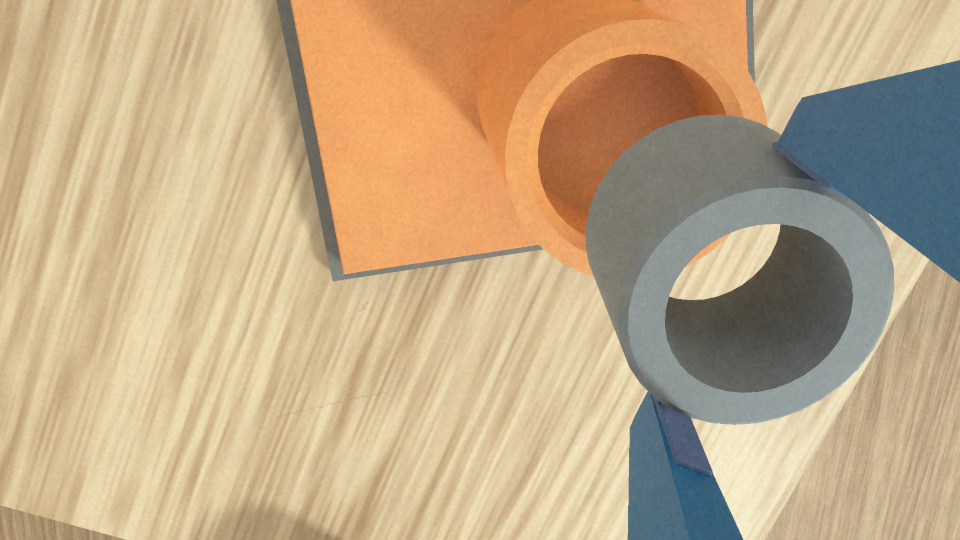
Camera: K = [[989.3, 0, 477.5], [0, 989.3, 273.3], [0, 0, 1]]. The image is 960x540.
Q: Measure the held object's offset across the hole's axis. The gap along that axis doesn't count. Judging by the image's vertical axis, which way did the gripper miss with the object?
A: Down
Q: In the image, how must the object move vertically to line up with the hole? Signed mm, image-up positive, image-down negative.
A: +1.6 mm
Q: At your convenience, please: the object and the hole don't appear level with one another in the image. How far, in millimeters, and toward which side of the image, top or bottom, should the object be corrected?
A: Toward the top, 1.6 mm
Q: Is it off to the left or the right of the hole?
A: right
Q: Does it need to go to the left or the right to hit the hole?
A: left
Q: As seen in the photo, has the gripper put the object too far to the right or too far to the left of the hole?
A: It has put it too far to the right.
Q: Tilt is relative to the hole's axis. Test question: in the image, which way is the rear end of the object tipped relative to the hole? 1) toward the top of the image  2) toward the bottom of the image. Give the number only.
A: 2
